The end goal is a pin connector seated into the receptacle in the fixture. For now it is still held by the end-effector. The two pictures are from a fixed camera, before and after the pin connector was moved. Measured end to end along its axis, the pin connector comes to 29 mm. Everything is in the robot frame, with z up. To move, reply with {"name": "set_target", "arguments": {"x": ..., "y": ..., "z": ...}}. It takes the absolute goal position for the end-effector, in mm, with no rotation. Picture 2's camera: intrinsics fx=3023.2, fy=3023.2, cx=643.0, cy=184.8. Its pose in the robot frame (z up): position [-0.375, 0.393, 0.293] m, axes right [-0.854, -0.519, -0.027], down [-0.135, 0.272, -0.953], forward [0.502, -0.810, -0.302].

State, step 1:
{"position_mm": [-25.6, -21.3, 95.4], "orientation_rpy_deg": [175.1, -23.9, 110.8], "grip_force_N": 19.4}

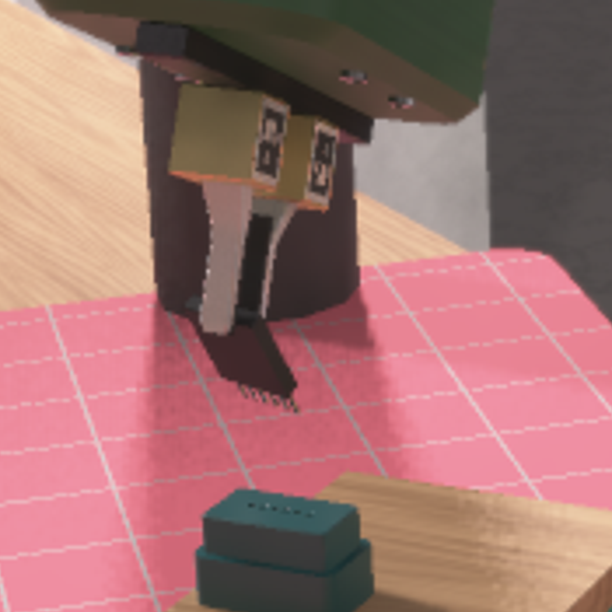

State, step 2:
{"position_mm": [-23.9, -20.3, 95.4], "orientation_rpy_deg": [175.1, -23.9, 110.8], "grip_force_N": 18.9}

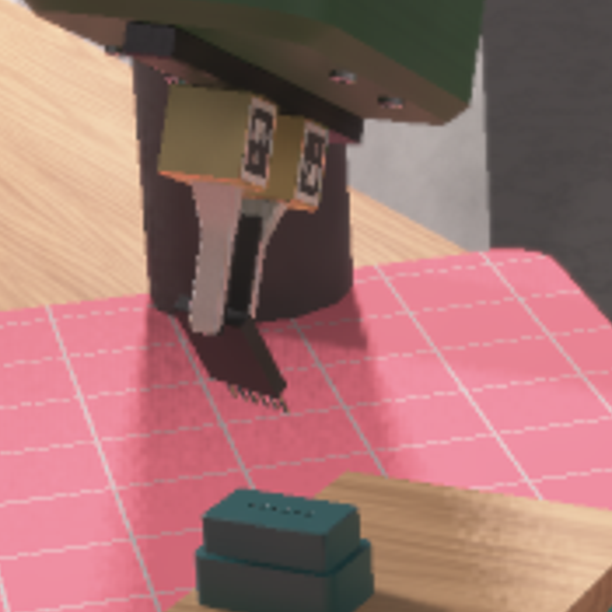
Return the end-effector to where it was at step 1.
{"name": "set_target", "arguments": {"x": -25.6, "y": -21.3, "z": 95.4}}
